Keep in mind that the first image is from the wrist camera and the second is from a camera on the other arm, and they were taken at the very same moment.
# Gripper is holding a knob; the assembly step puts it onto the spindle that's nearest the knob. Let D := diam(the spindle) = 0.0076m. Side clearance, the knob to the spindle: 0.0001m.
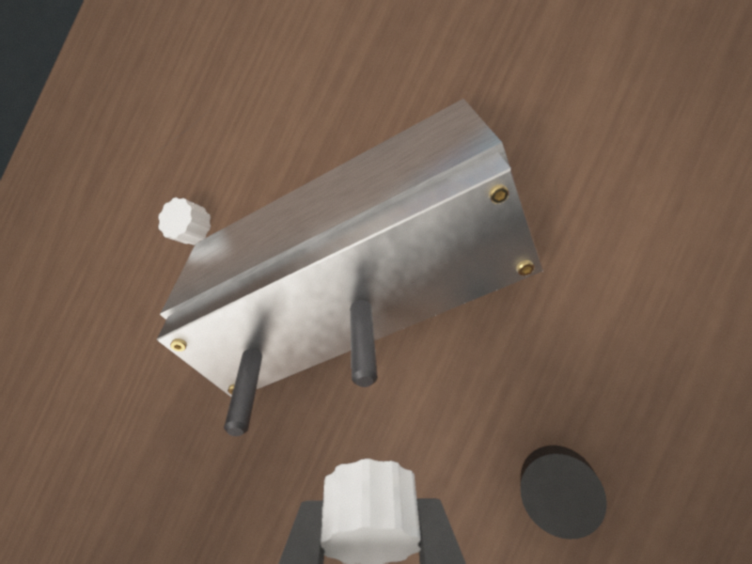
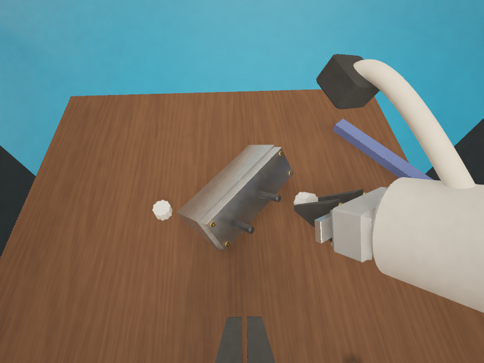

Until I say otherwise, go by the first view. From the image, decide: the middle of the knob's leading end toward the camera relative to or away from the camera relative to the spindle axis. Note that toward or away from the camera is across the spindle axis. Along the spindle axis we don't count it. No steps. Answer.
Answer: Toward

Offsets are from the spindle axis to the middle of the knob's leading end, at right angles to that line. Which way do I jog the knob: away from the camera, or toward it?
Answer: away
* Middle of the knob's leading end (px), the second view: (301, 202)
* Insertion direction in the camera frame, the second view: [-0.63, -0.09, 0.77]
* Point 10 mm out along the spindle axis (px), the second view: (286, 200)
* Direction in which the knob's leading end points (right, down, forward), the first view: [-0.02, -0.62, 0.78]

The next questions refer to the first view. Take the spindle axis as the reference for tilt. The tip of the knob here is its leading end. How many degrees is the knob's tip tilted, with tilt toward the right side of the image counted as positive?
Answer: 3°

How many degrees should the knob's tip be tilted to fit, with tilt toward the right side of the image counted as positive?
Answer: -3°
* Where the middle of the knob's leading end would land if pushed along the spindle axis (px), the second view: (279, 197)
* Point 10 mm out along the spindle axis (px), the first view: (366, 412)
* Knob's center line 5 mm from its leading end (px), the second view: (304, 203)
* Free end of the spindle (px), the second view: (279, 198)
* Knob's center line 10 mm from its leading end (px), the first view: (370, 530)
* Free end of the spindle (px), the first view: (364, 382)

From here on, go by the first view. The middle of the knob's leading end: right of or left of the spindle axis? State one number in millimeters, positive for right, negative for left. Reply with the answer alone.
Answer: 0

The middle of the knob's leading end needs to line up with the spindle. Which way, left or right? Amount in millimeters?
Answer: 0 mm
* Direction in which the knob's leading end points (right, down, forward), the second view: [-0.60, -0.10, 0.80]
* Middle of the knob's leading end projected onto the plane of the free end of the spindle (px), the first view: (364, 379)
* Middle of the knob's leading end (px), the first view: (370, 482)
